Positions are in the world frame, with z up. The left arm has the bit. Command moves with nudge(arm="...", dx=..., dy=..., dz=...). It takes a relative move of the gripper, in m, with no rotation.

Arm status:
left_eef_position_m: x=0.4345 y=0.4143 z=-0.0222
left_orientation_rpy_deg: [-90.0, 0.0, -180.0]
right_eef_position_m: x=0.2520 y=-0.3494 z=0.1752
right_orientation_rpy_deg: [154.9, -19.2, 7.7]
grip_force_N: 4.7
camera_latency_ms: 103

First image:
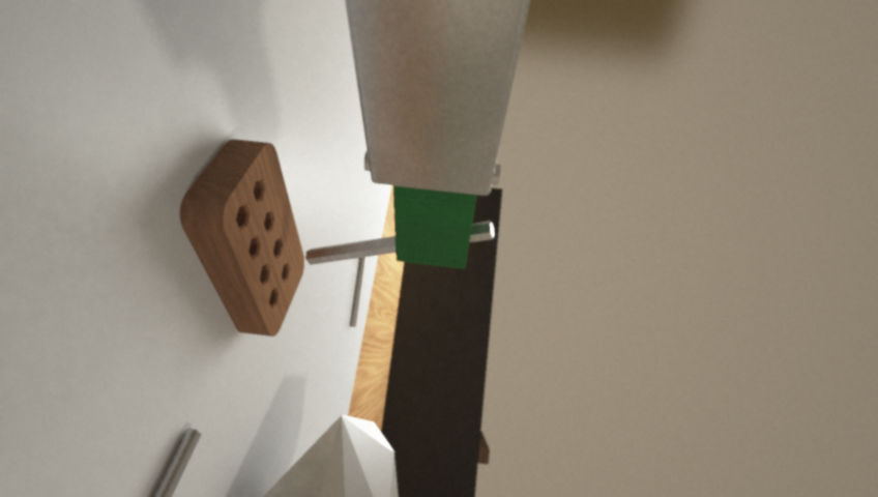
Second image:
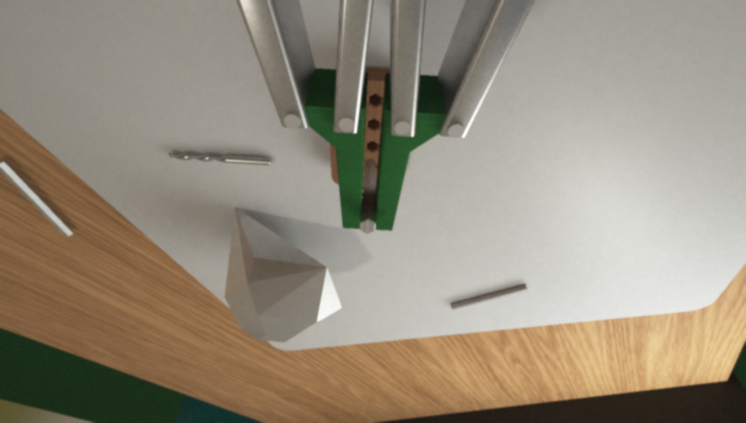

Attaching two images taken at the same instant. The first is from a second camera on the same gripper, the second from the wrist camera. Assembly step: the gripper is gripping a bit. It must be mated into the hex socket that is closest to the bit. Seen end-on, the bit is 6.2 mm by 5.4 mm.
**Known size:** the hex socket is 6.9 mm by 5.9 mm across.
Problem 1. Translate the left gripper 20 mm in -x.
nudge(arm="left", dx=-0.0200, dy=0.0000, dz=0.0000)

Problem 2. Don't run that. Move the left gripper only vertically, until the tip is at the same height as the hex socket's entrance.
nudge(arm="left", dx=0.0000, dy=0.0000, dz=-0.0116)
